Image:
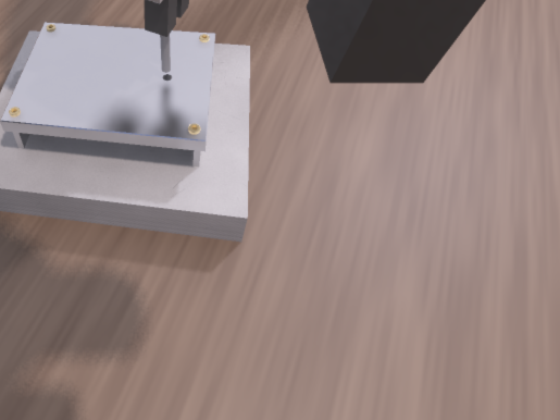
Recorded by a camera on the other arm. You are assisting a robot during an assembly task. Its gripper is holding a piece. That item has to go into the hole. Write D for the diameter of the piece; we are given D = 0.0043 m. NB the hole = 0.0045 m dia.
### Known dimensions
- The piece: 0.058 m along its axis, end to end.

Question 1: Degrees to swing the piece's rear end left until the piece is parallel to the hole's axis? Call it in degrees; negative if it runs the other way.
-2

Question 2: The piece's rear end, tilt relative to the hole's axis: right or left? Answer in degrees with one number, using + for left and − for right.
2
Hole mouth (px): (167, 77)
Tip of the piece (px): (166, 70)
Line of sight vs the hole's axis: 45 deg
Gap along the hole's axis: 0.56 cm
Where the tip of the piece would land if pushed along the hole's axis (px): (166, 79)
